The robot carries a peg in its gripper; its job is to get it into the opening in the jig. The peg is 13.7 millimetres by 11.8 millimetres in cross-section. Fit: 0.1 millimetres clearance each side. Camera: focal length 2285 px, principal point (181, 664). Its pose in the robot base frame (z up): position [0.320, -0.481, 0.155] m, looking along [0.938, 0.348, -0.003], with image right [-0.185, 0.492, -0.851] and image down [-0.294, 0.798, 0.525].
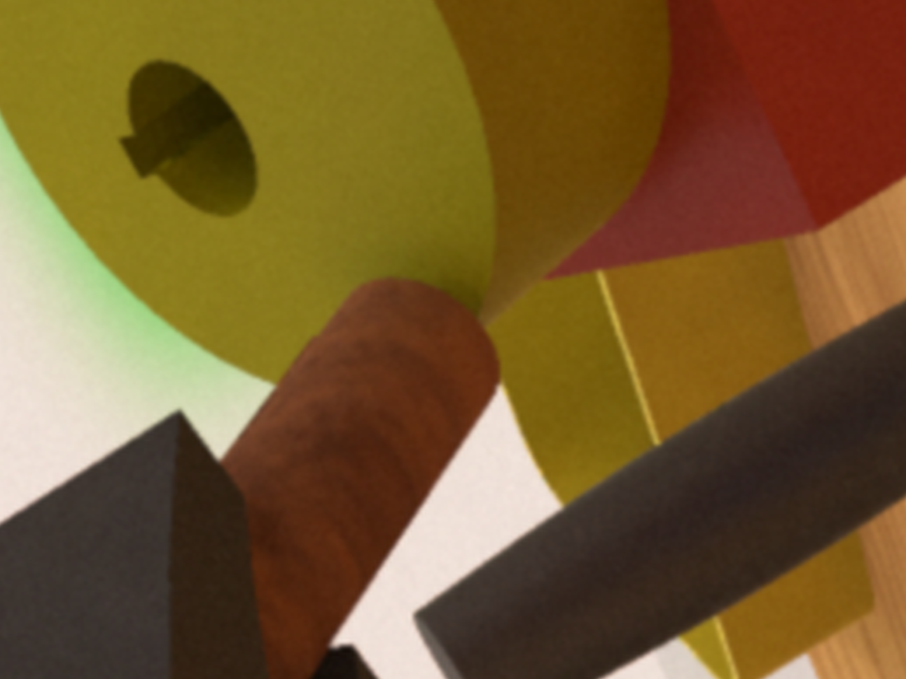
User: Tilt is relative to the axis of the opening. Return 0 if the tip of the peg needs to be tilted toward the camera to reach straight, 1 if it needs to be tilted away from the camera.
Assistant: 0

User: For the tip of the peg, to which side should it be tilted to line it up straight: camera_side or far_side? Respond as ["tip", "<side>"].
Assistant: ["tip", "camera_side"]

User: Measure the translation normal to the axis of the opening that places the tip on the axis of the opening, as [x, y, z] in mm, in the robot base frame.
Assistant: [11.8, -17.5, 6.2]

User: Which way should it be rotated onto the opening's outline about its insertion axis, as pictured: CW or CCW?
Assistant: CCW

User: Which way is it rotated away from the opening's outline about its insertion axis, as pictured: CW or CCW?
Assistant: CW

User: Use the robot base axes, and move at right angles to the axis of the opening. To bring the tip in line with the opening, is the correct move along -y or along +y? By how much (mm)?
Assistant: 17.5 mm -y

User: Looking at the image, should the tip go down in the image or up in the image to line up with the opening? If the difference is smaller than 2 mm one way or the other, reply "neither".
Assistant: up

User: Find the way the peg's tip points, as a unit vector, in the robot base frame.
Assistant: [0.63, -0.11, -0.77]

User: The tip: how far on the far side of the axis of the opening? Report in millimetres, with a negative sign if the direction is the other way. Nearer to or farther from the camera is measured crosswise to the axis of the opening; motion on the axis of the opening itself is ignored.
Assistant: -8.1

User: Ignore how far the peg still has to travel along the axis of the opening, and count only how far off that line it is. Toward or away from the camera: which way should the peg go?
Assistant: Away from the camera

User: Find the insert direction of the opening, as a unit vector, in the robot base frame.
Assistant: [0.47, 0.00, -0.89]

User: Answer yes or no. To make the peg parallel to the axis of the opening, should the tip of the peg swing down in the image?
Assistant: yes

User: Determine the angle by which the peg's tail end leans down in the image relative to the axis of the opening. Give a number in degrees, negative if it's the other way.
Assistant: 9

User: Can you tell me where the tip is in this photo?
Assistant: (420, 347)

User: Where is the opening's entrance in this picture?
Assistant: (191, 140)

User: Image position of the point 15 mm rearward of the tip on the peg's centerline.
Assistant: (319, 491)

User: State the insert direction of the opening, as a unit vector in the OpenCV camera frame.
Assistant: [0.67, -0.60, 0.44]

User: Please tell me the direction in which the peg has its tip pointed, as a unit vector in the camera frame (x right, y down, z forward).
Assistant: [0.48, -0.68, 0.56]

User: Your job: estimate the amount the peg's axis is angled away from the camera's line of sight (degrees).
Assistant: 46

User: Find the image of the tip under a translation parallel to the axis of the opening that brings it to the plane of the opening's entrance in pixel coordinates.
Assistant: (433, 336)

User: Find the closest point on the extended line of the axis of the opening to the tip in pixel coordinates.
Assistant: (178, 150)
